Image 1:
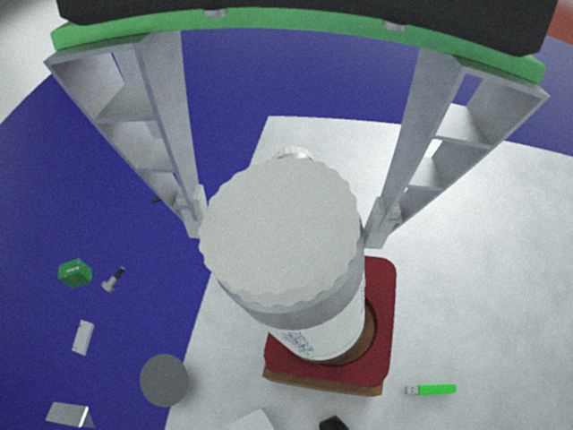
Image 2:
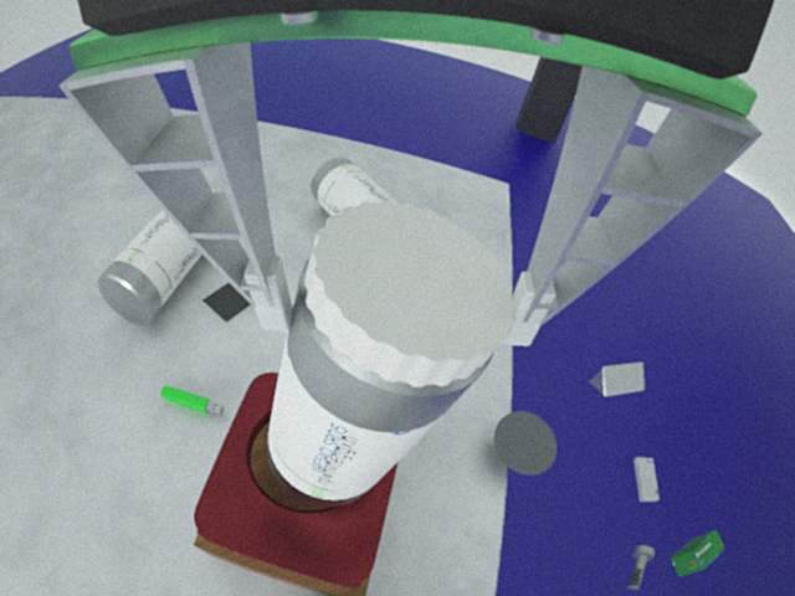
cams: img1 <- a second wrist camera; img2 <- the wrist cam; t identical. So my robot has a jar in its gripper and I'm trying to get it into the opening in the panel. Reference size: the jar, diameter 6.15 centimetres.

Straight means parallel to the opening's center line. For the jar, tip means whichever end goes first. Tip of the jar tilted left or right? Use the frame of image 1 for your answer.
Right
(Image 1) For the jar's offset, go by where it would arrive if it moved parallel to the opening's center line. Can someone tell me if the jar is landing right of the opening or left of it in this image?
It's landing left of it.
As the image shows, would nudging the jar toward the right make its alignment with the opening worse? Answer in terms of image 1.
No
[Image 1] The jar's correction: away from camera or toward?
Away from the camera.
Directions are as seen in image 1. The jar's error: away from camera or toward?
Toward the camera.
